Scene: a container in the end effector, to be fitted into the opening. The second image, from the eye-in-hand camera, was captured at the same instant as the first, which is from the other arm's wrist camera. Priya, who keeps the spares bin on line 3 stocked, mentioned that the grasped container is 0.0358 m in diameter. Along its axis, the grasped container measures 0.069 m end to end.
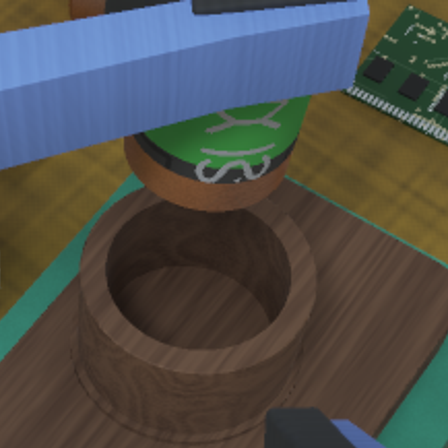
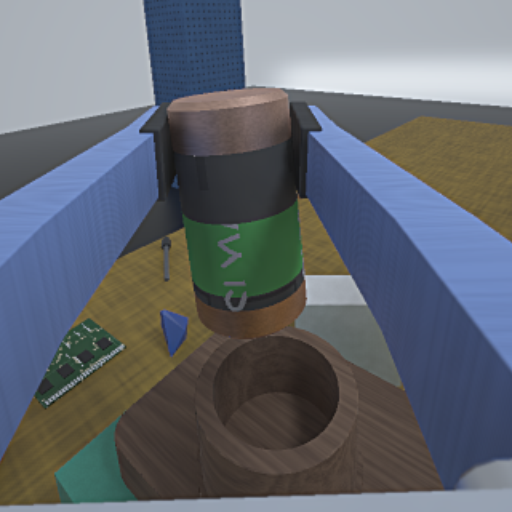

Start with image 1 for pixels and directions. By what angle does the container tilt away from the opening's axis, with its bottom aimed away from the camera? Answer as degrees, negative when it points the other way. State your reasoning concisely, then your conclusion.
Bottom at [204, 154]
10 mm back along its center line: [212, 119]
If it were straight, that would be at [209, 121]
The difference has a component of 2.6 px further from the camera
At about 3.71 px/mm, that's 2.6 / 3.71 = 0.7 mm
Its back end leans asin(0.7 / 10) = 4° that way, so its bottom points nearer to the camera
So: -4

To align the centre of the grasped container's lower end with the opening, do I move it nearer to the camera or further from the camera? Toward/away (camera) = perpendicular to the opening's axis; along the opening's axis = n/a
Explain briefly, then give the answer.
Image 1: bottom at [204, 154], opening at [198, 271]
Image 2: bottom at [252, 304], opening at [275, 384]
Let g be the gap along the axis, d the offset away from image 1's camera, and s the offset to the right in image 1
s ≈ -3.0 mm
In image 1 it looks 24.7 mm out along the axis: 0.59 g + 0.81 d + 0.01 s = 24.7
In image 2 it looks -6.2 mm across the axis (right is positive): -0.97 d + 0.22 s = -6.2
Solving: g = 34.1 mm, d = 5.7 mm
So: Nearer

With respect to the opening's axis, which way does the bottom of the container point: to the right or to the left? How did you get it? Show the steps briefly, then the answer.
Bottom at [204, 154]
10 mm back along its center line: [212, 119]
If it were straight, that would be at [209, 121]
The difference has a component of 2.7 px to the right
At about 4.8 px/mm, that's 2.7 / 4.8 = 0.6 mm
Its back end leans asin(0.6 / 10) = 3° that way, so its bottom points to the left
So: Left

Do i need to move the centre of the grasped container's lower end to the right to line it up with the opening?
Yes
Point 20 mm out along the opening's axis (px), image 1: [207, 218]
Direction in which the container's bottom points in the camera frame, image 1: [-0.06, 0.48, 0.88]
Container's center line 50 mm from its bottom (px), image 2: [234, 156]
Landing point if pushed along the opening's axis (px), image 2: [257, 388]
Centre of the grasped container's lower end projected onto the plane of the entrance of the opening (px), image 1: [189, 250]

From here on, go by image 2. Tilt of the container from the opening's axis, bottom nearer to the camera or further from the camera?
Nearer

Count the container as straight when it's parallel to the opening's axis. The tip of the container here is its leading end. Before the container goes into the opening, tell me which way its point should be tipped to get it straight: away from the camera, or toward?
Away

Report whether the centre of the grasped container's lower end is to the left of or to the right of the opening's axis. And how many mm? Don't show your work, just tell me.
Left, 6.2 mm

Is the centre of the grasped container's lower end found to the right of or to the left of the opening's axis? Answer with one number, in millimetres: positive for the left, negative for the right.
6.2
